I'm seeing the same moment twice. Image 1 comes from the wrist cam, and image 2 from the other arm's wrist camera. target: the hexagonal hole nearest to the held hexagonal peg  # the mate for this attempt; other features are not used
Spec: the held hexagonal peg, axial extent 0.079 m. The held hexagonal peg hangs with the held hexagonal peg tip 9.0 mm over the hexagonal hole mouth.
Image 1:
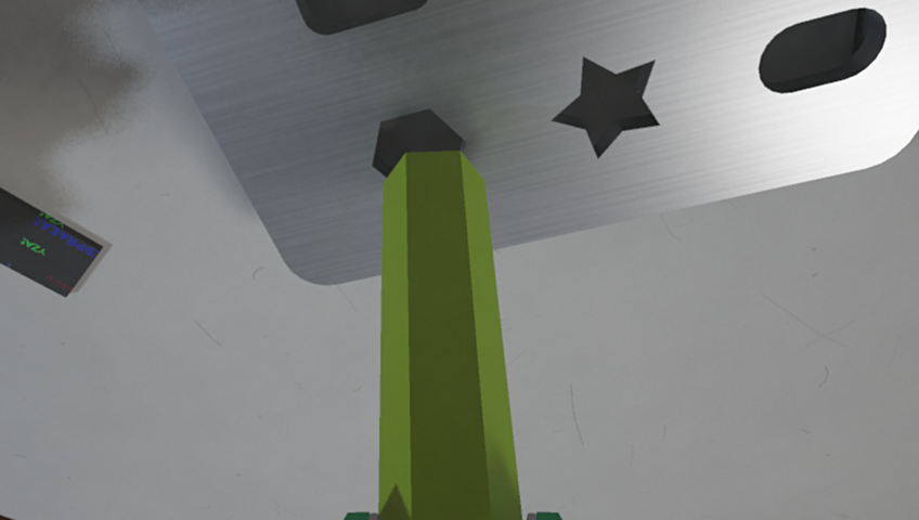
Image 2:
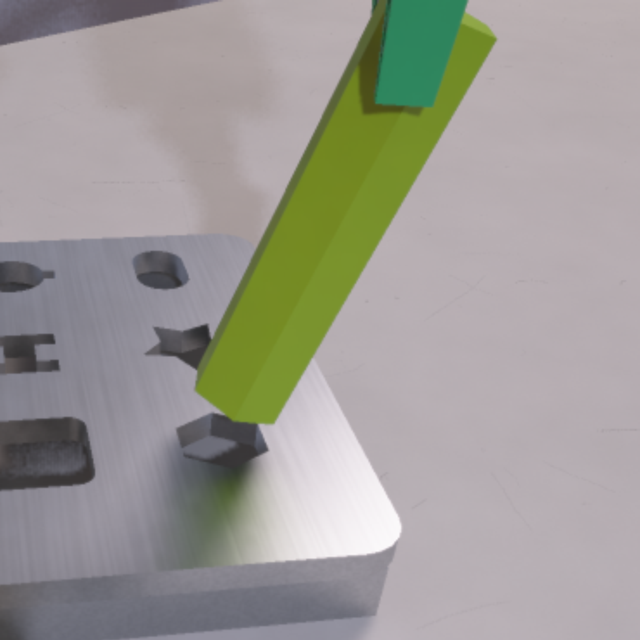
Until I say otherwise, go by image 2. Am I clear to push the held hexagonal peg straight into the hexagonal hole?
No. Swing the held hexagonal peg's tail end 21 degrees left and 3 degrees toward the camera, pivoting on its tip. Roll it 15 degrees counterclockwise, as seen from its tail end. Move the held hexagonal peg 2 mm left and 4 mm toward the camera. Then push it straight in.
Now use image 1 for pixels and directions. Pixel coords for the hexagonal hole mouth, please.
[418, 154]
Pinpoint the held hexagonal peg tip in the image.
[433, 182]
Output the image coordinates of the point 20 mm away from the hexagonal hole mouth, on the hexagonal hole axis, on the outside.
[413, 201]
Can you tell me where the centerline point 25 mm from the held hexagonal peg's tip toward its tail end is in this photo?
[439, 285]
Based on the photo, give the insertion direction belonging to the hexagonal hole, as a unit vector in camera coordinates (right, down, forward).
[0.00, -0.59, 0.81]
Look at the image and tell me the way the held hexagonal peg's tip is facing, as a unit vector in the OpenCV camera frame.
[-0.06, -0.84, 0.55]
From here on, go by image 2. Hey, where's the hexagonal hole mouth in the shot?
[221, 439]
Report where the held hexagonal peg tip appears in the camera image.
[235, 395]
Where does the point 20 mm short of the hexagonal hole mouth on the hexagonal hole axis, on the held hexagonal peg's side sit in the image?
[229, 357]
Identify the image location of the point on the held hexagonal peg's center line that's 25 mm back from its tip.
[289, 293]
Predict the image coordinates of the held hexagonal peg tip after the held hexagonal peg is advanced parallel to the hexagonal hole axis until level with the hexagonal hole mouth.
[231, 431]
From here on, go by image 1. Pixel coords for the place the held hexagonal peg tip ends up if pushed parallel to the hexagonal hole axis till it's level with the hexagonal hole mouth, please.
[435, 162]
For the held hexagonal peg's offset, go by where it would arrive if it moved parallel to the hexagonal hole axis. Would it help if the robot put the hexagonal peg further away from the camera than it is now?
No
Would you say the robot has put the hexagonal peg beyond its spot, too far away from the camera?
Yes
